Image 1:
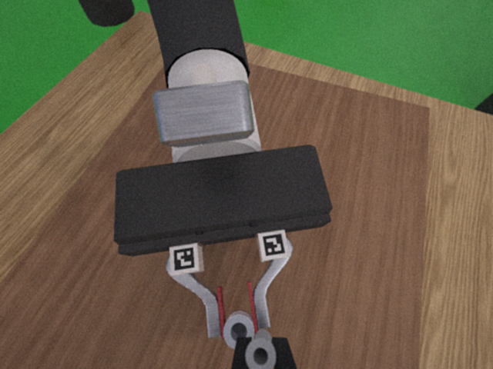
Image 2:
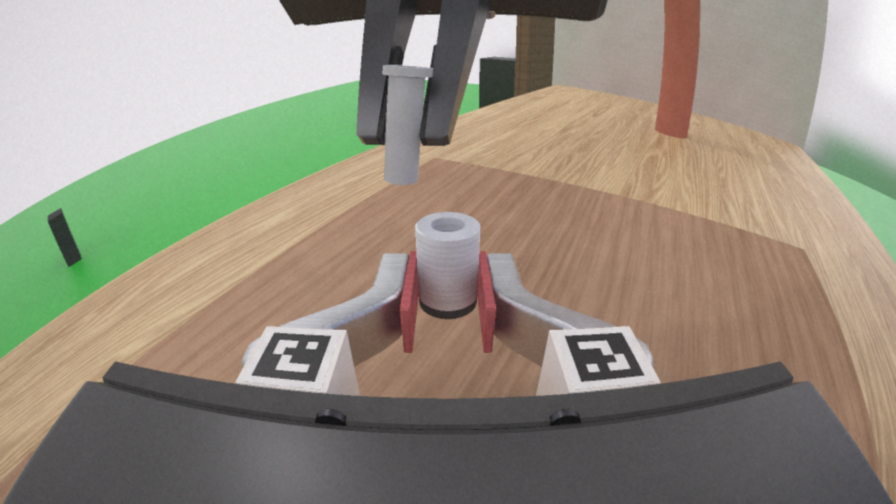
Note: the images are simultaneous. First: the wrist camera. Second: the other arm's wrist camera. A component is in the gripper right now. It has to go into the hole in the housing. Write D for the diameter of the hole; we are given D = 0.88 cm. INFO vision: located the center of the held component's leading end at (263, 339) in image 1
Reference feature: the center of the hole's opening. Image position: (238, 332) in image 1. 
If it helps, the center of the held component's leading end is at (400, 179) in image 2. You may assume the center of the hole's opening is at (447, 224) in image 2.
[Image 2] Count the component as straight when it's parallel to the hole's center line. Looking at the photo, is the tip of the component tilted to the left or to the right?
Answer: To the left.
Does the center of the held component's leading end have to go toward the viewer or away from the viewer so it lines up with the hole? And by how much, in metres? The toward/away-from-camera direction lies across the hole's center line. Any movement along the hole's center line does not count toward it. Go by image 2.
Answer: Toward, 0.0040 m
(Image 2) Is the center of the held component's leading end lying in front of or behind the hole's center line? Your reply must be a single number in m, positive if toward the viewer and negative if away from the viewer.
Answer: -0.0040
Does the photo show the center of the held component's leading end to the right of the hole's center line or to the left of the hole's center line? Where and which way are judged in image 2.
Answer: Left
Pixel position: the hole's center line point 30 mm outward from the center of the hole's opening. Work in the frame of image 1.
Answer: (236, 345)
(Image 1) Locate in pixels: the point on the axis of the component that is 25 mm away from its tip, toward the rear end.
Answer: (260, 354)
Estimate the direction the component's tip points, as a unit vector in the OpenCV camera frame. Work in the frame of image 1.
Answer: [0.10, 0.37, 0.93]
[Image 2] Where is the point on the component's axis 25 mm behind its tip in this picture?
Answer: (407, 79)
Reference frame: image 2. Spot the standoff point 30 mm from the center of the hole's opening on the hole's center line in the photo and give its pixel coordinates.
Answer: (447, 105)
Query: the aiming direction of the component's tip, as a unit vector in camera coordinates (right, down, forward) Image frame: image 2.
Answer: [-0.10, 0.87, 0.49]
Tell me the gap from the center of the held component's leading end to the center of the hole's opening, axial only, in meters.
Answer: 0.0111 m
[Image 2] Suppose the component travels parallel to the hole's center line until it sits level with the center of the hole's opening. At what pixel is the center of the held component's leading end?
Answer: (403, 219)
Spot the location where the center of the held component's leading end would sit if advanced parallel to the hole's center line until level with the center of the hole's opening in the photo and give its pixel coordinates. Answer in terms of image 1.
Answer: (261, 335)
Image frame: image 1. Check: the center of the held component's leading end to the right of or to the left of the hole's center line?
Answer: Right
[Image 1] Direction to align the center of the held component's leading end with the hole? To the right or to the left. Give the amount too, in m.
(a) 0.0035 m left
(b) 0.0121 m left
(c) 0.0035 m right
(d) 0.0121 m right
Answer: b
